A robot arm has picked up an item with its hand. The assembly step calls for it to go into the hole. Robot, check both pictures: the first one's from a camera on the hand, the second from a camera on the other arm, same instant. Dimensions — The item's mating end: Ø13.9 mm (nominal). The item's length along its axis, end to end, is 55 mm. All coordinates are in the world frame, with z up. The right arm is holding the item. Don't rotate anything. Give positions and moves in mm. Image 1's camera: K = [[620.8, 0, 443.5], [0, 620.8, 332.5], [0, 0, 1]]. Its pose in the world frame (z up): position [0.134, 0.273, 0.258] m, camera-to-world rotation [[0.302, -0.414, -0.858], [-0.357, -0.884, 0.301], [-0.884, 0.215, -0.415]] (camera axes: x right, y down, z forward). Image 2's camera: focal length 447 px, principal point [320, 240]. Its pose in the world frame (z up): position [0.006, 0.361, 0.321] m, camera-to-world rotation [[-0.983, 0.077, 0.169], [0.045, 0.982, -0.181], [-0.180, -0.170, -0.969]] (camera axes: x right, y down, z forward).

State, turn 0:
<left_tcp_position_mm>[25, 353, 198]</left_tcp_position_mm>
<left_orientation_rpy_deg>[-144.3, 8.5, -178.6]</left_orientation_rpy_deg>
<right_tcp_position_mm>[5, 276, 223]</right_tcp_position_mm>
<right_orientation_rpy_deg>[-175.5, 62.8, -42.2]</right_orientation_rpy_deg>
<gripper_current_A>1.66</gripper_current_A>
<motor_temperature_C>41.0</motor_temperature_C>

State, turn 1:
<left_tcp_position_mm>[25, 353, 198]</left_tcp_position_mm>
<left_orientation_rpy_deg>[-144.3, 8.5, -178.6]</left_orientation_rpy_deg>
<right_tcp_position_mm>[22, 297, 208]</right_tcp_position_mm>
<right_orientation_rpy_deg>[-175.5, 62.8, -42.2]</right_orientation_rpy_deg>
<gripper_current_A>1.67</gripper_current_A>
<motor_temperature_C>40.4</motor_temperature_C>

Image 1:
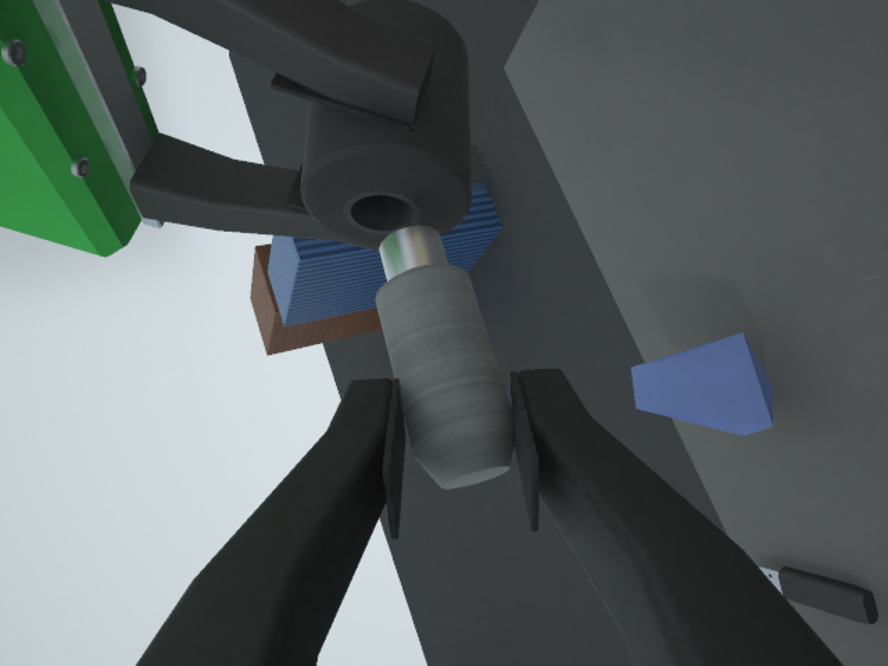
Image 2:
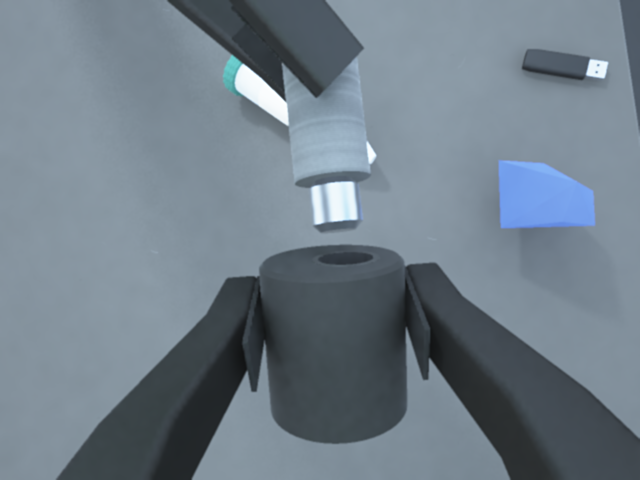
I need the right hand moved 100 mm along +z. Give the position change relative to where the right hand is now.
[0, 0, 100]
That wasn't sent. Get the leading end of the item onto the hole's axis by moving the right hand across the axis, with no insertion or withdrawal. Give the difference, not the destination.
[-2, 2, 5]
